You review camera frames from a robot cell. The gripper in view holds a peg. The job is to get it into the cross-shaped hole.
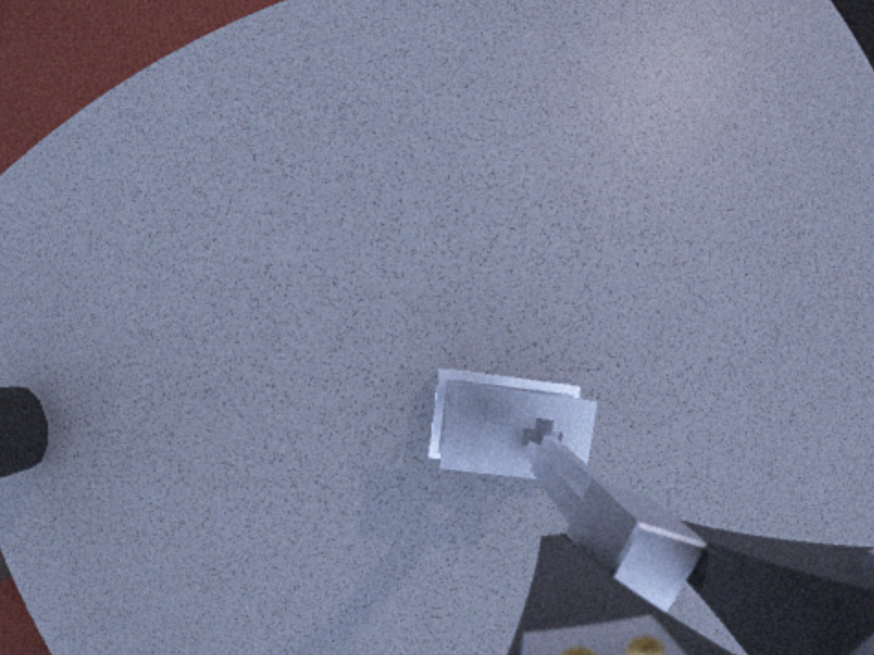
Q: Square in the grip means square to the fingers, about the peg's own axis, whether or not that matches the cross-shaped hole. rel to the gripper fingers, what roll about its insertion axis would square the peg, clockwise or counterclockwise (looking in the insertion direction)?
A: counterclockwise
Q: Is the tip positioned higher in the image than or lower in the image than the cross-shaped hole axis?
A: Lower
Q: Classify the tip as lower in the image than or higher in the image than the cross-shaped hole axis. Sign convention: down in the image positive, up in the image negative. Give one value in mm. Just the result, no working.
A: 3.7
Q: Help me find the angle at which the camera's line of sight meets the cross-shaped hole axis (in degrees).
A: 17
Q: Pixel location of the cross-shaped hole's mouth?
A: (542, 439)
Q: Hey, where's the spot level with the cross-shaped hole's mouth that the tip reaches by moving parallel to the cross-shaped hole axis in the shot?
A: (536, 447)
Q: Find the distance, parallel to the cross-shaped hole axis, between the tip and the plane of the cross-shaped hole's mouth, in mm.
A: Can't tell exactly at this size: probably 1 to 23 mm. A closer look would settle it.
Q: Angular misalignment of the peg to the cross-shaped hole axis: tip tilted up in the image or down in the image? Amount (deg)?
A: 5 degrees up
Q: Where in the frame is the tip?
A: (543, 454)
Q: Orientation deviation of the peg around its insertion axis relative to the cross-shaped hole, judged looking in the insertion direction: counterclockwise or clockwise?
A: clockwise
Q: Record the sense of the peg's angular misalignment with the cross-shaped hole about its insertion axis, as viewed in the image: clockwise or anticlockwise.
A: clockwise
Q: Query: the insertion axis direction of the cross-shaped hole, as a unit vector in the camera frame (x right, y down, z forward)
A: [0.08, -0.09, 0.99]
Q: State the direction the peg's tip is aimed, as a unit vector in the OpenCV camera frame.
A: [0.04, -0.18, 0.98]
